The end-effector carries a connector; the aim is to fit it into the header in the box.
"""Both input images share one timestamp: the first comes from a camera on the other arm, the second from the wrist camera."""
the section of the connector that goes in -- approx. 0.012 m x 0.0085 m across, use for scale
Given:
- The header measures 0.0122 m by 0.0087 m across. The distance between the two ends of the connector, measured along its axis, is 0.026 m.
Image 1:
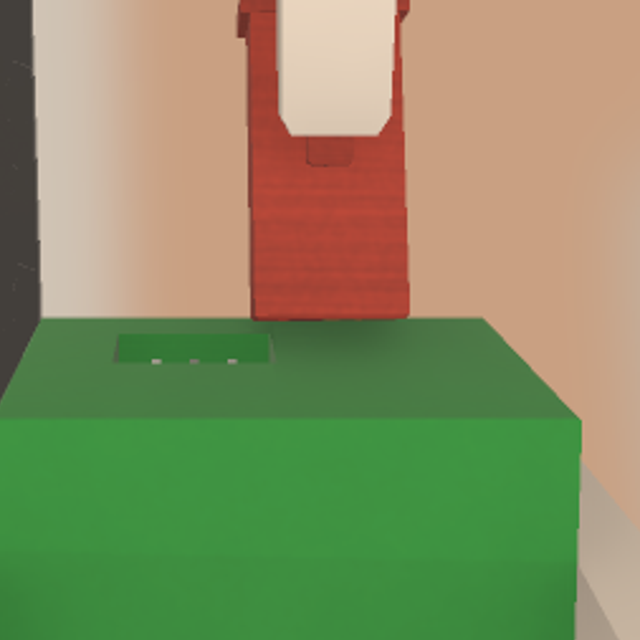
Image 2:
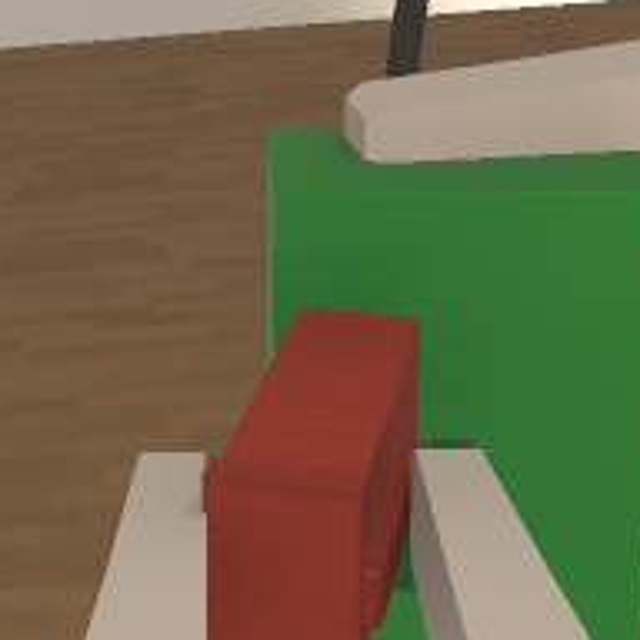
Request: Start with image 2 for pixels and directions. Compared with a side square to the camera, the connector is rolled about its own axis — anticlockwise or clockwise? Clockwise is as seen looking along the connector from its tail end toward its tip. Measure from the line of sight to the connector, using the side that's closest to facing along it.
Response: anticlockwise

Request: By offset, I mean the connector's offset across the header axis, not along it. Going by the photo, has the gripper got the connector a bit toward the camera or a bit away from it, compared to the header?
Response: A bit toward the camera, 11.3 mm.

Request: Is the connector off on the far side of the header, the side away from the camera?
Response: No

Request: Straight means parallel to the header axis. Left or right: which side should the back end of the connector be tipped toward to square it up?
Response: Right

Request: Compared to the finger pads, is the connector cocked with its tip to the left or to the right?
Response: right
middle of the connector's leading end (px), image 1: (327, 319)
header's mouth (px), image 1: (194, 347)
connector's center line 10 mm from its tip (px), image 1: (324, 196)
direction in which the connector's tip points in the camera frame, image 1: [0.01, 0.99, -0.15]
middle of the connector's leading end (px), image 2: (359, 389)
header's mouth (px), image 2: (410, 516)
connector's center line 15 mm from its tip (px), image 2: (319, 492)
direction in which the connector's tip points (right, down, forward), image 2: [0.24, -0.27, 0.93]
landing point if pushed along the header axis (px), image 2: (357, 381)
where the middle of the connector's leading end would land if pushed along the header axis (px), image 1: (326, 334)

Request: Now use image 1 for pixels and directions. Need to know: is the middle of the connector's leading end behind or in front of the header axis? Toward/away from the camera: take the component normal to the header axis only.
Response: behind

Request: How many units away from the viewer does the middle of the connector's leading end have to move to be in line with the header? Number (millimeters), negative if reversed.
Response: -4.6
